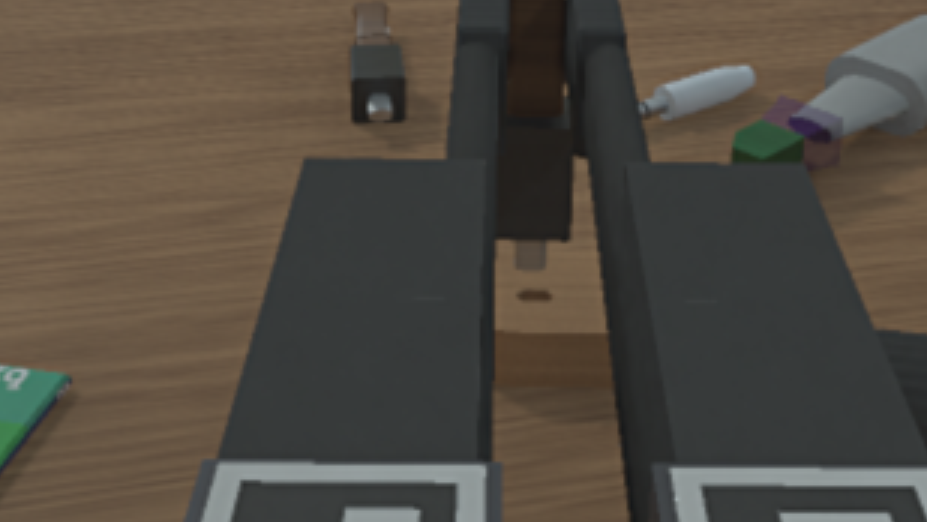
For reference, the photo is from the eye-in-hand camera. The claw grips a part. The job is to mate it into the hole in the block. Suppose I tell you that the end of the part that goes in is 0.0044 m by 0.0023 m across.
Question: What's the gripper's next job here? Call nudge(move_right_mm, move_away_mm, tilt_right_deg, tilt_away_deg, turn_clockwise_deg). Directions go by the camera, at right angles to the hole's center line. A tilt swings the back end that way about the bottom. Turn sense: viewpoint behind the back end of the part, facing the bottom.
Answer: nudge(0.8, 11.7, 0, 0, -2)

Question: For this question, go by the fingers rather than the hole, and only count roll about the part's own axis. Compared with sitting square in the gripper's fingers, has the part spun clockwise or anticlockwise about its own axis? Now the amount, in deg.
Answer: Hard to tell from this view: probably between 36 deg clockwise and 5 deg anticlockwise. A closer look or another angle would help.

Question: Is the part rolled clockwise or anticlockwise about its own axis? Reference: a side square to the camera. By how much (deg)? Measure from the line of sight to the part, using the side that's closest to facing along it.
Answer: Can't tell exactly from this view: probably between 11 deg clockwise and 30 deg anticlockwise. I'd look again from closer, or from another side.

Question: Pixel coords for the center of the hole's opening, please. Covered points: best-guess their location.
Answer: x=535, y=295

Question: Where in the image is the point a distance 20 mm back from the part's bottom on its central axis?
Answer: x=533, y=127

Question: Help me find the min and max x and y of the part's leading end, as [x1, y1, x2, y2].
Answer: [513, 261, 546, 271]

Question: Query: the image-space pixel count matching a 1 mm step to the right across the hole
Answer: 7.1

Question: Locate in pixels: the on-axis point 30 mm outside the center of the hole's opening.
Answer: x=540, y=101

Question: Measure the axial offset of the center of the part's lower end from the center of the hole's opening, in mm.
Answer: 11.8

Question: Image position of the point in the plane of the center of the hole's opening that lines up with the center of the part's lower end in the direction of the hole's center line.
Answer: x=528, y=344

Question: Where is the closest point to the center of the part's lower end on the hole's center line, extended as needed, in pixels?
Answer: x=537, y=220
